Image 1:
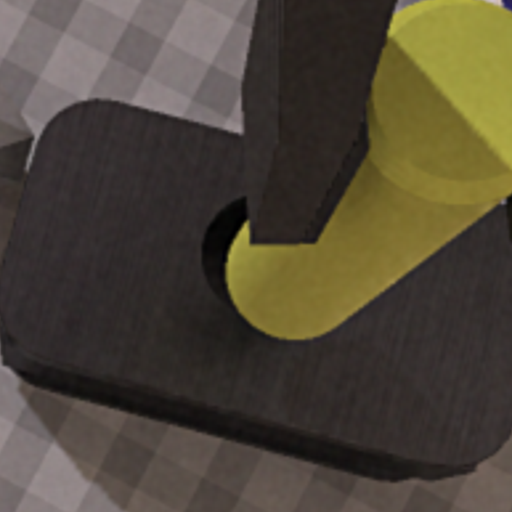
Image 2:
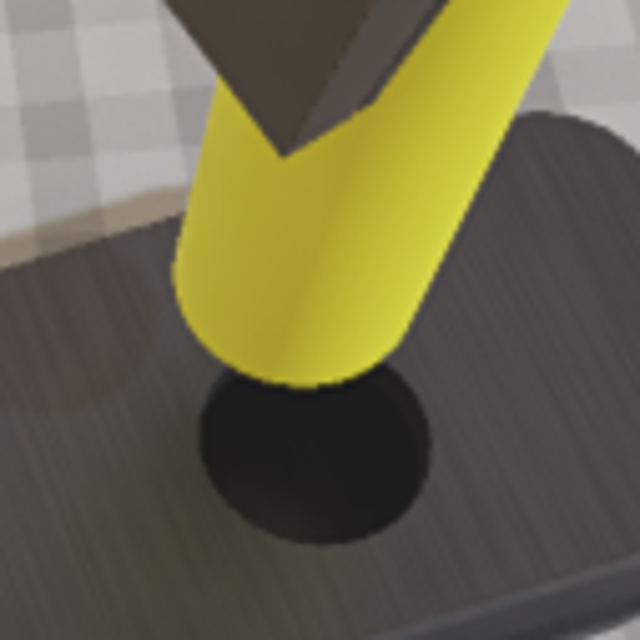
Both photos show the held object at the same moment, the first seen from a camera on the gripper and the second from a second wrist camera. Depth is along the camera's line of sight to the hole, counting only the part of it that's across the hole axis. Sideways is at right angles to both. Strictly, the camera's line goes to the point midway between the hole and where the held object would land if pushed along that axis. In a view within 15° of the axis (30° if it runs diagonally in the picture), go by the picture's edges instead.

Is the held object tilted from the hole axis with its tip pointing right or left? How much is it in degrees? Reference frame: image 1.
0°
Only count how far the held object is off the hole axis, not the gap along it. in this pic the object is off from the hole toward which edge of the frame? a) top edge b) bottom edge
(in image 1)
b
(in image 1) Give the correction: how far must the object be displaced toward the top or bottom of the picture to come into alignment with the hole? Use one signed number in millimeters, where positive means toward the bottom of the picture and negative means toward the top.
-9.9 mm
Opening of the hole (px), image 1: [264, 255]
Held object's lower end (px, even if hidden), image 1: [291, 275]
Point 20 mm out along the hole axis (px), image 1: [288, 226]
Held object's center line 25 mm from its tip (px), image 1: [329, 235]
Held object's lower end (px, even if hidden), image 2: [291, 286]
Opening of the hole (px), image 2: [314, 438]
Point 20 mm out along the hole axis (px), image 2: [348, 363]
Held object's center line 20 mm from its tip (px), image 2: [326, 189]
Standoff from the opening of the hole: 21.8 mm
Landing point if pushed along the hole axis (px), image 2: [260, 374]
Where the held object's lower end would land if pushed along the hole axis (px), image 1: [265, 303]
